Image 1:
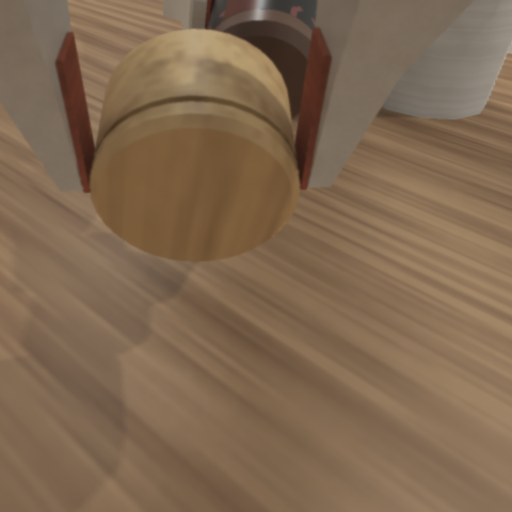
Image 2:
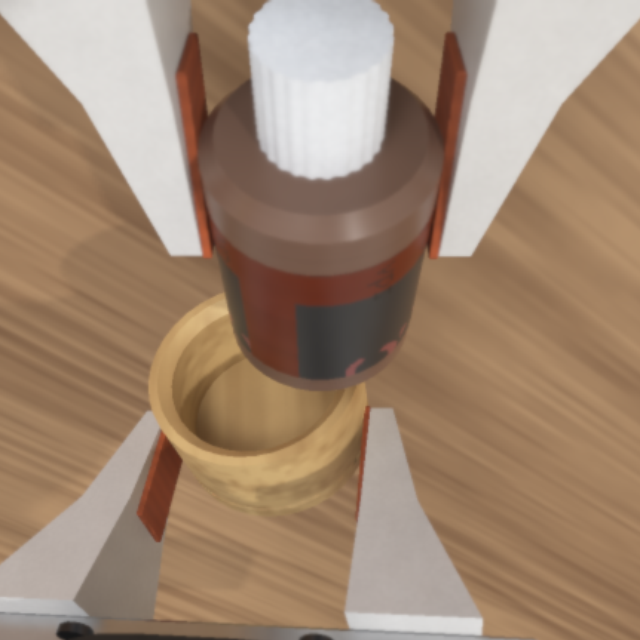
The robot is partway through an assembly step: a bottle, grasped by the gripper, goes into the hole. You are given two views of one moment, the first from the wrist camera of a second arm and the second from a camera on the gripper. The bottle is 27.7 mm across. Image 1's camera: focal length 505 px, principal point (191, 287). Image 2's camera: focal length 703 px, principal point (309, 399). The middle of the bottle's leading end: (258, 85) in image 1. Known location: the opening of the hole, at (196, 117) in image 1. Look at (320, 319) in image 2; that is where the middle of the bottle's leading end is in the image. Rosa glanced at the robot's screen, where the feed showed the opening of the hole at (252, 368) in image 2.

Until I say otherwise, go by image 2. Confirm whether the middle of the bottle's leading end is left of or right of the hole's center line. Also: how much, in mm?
13 mm right
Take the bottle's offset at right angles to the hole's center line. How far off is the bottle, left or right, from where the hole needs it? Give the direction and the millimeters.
13 mm right
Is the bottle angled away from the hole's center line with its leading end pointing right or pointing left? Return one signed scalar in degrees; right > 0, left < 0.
-7
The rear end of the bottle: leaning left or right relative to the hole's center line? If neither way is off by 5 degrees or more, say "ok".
Right
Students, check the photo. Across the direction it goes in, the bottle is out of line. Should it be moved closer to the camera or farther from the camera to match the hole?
Farther
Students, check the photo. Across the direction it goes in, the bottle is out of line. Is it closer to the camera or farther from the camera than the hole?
Closer
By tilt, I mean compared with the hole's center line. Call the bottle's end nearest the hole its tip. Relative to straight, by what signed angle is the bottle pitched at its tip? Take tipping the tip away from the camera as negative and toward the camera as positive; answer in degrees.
-6°
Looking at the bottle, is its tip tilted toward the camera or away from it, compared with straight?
away
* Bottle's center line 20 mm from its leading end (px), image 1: (267, 28)
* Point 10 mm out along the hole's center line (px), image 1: (196, 87)
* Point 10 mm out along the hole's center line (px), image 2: (239, 334)
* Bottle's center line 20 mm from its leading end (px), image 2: (320, 237)
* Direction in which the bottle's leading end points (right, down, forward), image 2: [0.01, 0.44, 0.90]
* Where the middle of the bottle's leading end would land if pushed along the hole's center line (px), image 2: (330, 361)
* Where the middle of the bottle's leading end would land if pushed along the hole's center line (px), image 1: (262, 122)
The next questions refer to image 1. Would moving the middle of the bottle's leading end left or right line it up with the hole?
Left
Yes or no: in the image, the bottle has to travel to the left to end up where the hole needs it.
Yes
